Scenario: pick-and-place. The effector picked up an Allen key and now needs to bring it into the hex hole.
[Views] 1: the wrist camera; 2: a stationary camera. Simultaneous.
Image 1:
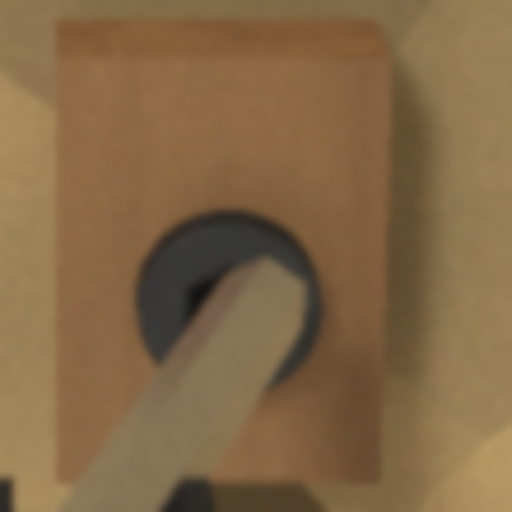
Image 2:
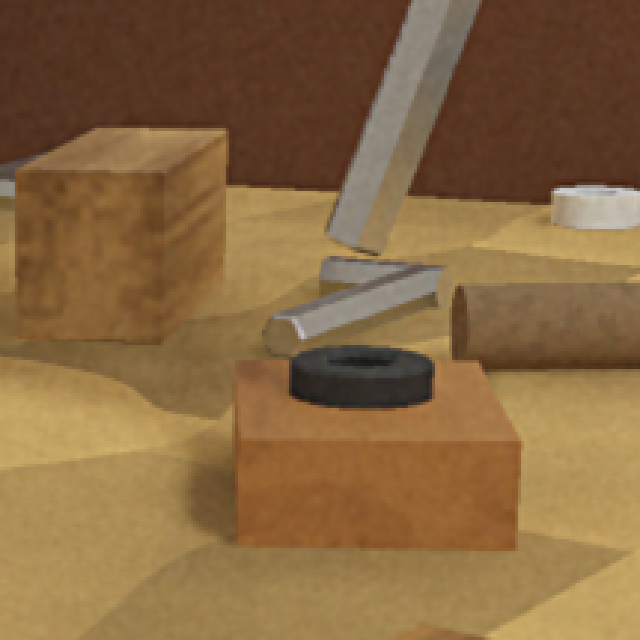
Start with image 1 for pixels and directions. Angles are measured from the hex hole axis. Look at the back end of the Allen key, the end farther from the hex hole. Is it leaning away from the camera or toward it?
Toward it
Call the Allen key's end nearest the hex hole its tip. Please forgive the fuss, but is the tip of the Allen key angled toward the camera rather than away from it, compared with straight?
No
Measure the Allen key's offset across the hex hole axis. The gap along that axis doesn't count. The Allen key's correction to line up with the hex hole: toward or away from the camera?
Away
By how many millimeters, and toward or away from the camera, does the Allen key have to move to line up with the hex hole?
6 mm away from the camera.
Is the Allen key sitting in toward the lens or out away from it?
in
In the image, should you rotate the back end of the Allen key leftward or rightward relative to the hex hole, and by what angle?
Rightward, 19°
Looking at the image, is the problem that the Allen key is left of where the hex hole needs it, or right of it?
It's right of it.
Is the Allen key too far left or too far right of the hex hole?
right
